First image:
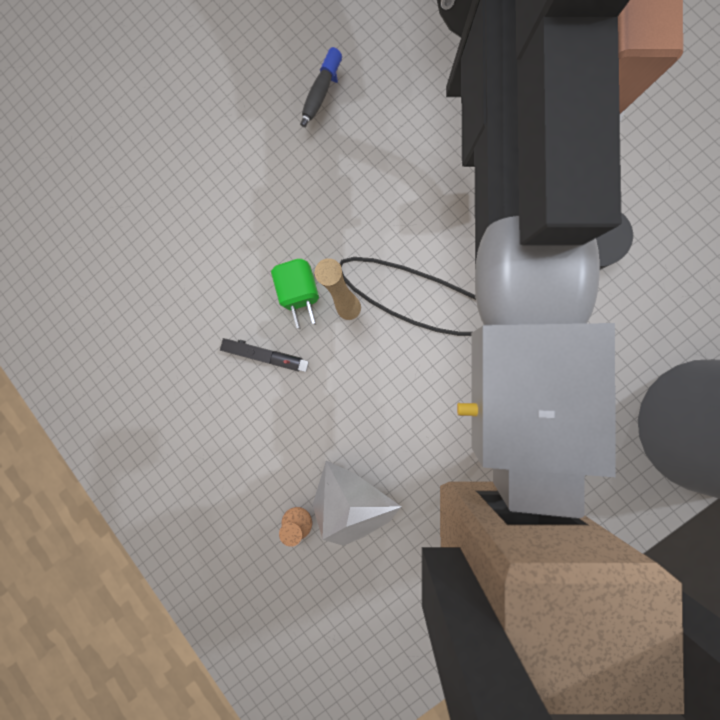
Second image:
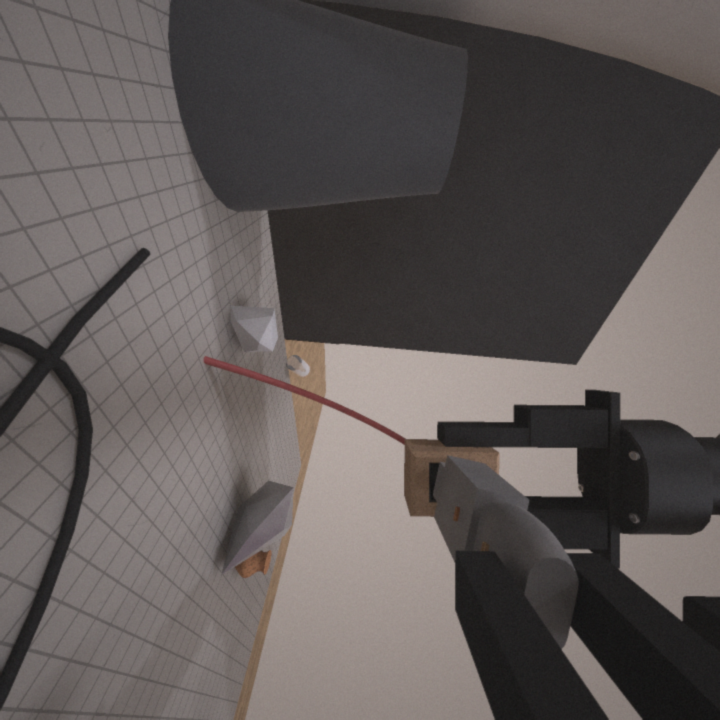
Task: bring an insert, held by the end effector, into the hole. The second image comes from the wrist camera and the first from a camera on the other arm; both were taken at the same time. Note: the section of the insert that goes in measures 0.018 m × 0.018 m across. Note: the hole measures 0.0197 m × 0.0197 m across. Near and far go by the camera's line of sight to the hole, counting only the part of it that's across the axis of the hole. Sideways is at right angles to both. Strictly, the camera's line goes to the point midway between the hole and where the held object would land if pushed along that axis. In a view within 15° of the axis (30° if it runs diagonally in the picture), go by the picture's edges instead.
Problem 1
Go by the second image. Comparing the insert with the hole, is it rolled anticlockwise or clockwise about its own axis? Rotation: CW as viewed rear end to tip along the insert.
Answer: clockwise

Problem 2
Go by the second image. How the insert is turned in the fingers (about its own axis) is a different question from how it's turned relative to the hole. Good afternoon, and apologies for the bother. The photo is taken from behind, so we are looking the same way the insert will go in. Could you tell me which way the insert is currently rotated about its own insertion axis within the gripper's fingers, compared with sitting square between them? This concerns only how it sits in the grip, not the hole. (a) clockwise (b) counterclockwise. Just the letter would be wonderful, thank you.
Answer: a

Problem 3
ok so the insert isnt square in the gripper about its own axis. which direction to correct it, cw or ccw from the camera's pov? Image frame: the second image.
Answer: ccw

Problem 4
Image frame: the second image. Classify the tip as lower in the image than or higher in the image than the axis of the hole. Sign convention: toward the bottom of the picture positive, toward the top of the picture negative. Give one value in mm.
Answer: -1.7

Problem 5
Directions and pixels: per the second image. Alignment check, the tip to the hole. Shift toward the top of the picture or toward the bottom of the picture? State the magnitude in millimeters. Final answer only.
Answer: down, 1.7 mm

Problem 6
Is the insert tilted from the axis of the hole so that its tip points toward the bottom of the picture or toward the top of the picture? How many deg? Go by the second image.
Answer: 0°

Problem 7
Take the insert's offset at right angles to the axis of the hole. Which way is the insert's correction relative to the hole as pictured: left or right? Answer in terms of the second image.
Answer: Left

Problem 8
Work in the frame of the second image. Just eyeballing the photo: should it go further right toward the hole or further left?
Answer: It should go further left.

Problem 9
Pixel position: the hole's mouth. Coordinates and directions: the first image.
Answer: (525, 505)

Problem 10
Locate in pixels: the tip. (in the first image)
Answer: (533, 500)

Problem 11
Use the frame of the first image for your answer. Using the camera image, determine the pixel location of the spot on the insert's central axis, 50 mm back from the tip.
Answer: (533, 331)

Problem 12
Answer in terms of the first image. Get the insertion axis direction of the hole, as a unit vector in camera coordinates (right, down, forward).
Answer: [0.00, 1.00, -0.02]

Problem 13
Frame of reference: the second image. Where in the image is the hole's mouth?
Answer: (449, 482)

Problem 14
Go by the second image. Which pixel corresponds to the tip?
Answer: (452, 481)

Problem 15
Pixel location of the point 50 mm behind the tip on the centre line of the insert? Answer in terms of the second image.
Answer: (493, 535)

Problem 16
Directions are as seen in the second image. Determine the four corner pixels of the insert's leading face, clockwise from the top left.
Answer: (440, 461), (471, 468), (464, 500), (433, 493)

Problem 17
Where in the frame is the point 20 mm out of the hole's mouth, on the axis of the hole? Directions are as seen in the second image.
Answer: (461, 499)

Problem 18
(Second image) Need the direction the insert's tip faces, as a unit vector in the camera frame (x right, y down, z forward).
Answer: [0.01, 0.01, 1.00]

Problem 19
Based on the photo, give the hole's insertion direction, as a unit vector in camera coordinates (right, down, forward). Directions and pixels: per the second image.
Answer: [0.02, 0.01, 1.00]

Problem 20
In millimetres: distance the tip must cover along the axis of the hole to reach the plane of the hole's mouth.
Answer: 2.2 mm

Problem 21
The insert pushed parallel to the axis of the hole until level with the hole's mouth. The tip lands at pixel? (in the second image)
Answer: (451, 479)

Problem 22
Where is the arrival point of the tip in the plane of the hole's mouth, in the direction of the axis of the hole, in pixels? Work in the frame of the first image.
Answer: (533, 507)

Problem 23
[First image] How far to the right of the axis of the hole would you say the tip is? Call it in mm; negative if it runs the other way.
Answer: 2.1

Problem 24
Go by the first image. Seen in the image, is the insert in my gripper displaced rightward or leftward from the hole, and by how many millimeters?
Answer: Rightward, 2.1 mm
